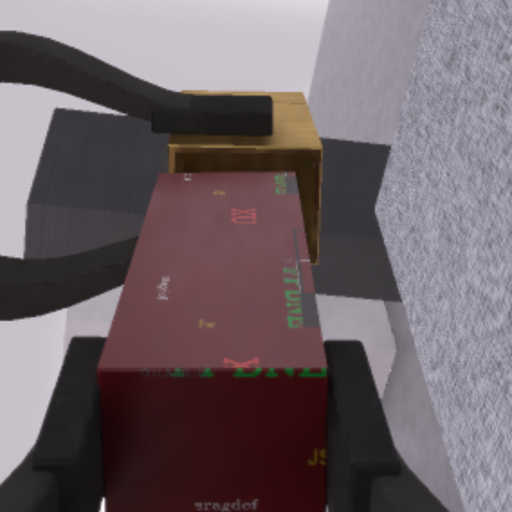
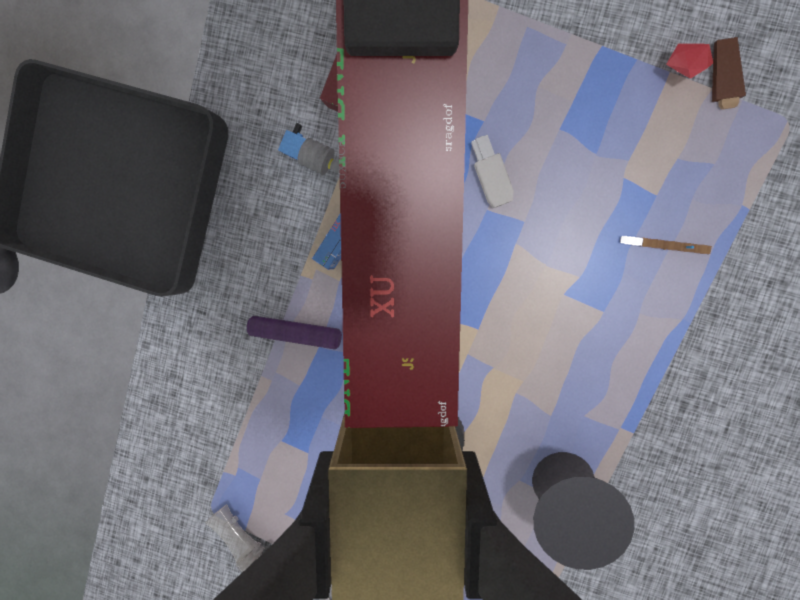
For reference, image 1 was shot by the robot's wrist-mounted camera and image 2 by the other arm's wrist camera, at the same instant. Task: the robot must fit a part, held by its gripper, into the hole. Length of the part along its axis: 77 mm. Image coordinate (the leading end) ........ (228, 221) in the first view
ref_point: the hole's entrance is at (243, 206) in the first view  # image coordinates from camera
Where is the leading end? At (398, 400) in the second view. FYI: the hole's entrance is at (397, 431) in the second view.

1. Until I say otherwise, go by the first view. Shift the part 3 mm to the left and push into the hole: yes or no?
No. That move goes the wrong way. Shift the part 3 mm to the right. Then slide it straight in.
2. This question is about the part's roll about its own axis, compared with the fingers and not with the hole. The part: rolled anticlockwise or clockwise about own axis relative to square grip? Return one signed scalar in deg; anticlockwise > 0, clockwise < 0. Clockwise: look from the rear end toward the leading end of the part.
+2
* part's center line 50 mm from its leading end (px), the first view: (220, 340)
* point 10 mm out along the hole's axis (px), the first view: (244, 222)
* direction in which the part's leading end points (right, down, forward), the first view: [0.03, -0.20, 0.98]
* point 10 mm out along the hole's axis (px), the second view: (397, 389)
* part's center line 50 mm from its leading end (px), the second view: (399, 161)
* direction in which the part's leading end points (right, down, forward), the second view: [0.00, 0.98, 0.19]
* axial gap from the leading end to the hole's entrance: 9 mm
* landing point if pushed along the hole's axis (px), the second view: (398, 438)
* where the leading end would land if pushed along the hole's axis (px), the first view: (228, 207)
